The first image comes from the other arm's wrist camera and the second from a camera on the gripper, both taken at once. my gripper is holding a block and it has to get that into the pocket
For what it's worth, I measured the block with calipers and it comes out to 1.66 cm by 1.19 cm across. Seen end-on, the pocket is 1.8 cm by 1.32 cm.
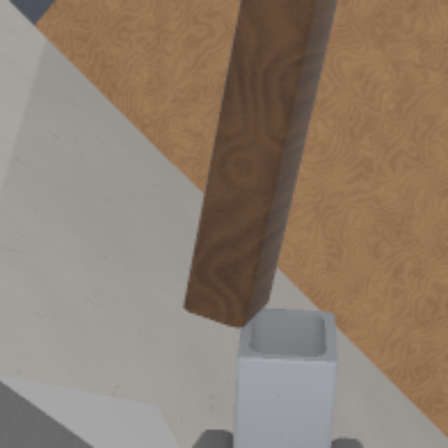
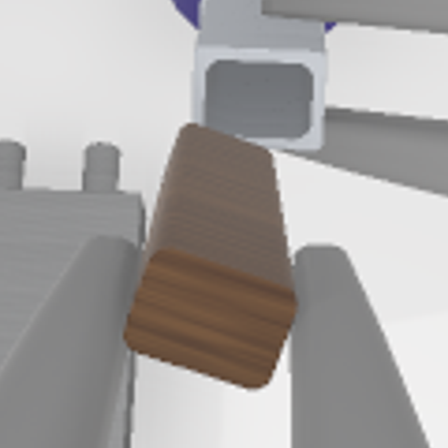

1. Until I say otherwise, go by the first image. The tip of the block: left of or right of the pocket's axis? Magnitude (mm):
11.4 mm left

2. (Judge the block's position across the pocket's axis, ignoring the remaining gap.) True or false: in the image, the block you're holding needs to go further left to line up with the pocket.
False

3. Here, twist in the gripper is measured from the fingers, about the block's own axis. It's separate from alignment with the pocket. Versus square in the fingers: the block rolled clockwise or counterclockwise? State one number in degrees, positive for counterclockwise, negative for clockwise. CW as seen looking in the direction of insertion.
-17

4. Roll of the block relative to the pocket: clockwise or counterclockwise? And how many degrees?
17 degrees clockwise

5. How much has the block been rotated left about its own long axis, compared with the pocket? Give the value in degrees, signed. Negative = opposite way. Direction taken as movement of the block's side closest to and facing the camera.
17

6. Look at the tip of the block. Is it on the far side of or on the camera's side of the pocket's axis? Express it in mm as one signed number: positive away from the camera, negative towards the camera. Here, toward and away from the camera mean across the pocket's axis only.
6.4

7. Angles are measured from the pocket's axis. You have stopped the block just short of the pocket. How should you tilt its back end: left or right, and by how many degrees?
Left, 9°

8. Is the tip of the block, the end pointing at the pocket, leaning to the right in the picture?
No

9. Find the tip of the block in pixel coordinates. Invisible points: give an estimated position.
[227, 303]

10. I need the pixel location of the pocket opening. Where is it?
[289, 332]

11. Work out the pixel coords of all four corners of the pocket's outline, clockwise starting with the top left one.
[254, 310], [324, 314], [327, 357], [249, 353]

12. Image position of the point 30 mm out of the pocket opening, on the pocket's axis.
[300, 170]

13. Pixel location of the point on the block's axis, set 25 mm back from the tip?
[254, 175]

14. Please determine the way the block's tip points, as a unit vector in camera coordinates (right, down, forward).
[-0.25, 0.89, 0.38]

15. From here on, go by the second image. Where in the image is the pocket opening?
[258, 99]

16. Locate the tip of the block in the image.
[218, 168]

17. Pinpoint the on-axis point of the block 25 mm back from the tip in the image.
[217, 199]

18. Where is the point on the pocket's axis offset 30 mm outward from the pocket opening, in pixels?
[255, 158]

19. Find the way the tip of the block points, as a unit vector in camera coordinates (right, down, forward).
[-0.07, -0.09, 0.99]

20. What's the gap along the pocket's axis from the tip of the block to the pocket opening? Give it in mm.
2.4 mm

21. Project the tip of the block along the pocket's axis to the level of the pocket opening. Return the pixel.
[219, 164]

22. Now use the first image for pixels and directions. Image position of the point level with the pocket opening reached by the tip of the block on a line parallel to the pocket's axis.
[227, 315]
